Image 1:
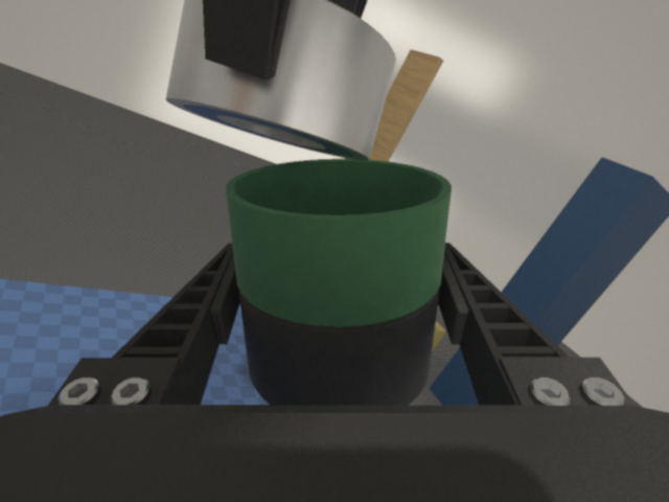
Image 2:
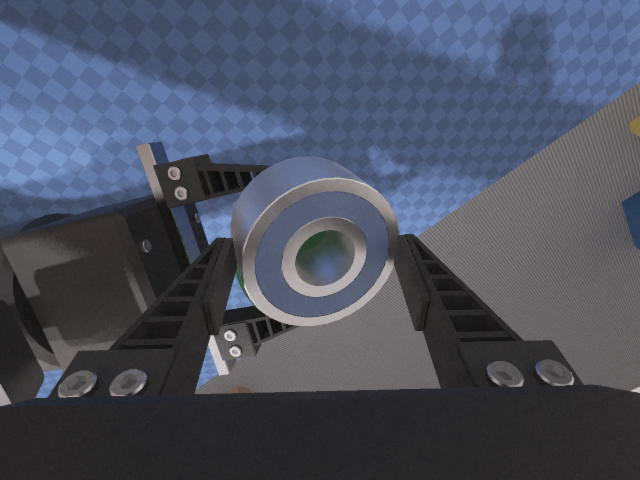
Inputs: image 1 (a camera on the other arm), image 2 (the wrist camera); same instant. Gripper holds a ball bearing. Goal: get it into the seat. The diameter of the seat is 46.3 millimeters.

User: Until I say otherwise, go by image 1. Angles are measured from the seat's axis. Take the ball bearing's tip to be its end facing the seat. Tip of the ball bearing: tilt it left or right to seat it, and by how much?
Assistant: Right by 17°
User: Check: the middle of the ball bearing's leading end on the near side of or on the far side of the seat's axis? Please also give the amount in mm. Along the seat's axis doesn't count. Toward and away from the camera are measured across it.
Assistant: far side, 4.6 mm
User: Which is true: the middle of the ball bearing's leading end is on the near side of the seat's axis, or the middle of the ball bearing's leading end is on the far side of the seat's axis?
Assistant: far side
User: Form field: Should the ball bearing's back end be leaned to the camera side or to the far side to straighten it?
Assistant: The back end should be leaned 14° to the camera side.
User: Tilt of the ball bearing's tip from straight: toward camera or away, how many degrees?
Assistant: Toward, 14°
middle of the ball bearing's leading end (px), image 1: (272, 133)
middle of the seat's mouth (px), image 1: (338, 180)
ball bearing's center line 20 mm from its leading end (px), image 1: (294, 41)
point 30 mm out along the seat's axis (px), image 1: (337, 31)
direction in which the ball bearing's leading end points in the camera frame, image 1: [-0.26, 0.95, 0.16]
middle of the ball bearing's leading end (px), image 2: (302, 227)
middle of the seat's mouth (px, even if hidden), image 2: (304, 262)
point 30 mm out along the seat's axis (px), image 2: (302, 296)
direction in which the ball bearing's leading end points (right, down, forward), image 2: [-0.33, -0.44, 0.84]
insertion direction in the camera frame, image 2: [-0.02, -0.27, 0.96]
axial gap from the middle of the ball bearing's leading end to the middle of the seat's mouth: 10.2 mm
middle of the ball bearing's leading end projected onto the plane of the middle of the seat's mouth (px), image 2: (303, 220)
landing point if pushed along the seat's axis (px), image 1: (275, 177)
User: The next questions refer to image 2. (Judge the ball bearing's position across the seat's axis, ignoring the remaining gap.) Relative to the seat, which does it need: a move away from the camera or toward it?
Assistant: away
